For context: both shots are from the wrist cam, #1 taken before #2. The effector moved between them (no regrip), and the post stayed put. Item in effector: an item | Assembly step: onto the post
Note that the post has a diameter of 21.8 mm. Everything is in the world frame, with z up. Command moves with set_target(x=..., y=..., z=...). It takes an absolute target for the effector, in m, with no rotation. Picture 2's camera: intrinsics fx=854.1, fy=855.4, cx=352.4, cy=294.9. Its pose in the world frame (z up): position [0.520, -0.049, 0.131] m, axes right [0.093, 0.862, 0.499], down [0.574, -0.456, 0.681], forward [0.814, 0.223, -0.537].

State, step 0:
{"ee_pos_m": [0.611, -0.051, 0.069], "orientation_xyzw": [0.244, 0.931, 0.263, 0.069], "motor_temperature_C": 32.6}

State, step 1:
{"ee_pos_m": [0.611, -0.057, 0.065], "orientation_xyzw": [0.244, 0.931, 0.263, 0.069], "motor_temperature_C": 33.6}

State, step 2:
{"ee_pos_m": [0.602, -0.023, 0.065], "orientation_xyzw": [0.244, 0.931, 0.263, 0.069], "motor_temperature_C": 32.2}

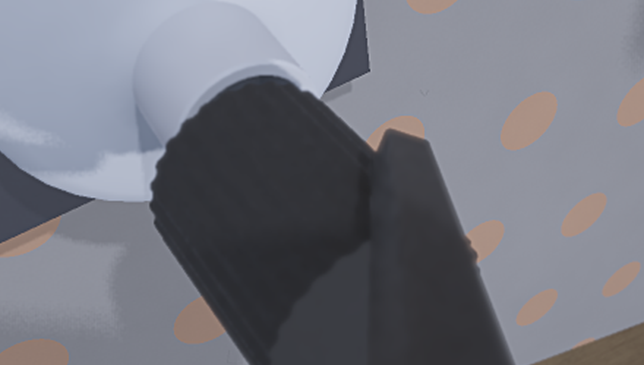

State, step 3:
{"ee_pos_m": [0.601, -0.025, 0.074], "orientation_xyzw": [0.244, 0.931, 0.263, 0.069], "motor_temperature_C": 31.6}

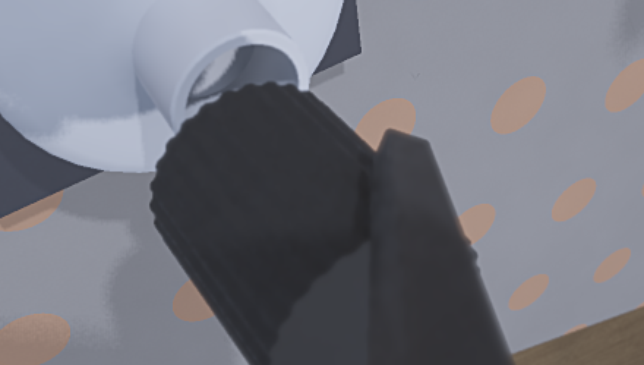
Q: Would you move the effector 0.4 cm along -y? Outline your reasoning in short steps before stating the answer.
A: Now at [0.601, -0.025, 0.074]
Move by [0.000, -0.004, 0.000]
x: 0.601 + 0.000 = 0.601
y: -0.025 - 0.004 = -0.029
z: 0.074 + 0.000 = 0.074
Final answer: set_target(x=0.601, y=-0.029, z=0.074)

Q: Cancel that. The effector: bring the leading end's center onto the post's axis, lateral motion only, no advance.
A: set_target(x=0.601, y=-0.019, z=0.074)

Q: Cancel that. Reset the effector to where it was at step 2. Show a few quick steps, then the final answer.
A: Now at [0.601, -0.025, 0.074]
Move by [0.001, 0.002, -0.009]
x: 0.601 + 0.001 = 0.602
y: -0.025 + 0.002 = -0.023
z: 0.074 - 0.009 = 0.065
Final answer: set_target(x=0.602, y=-0.023, z=0.065)
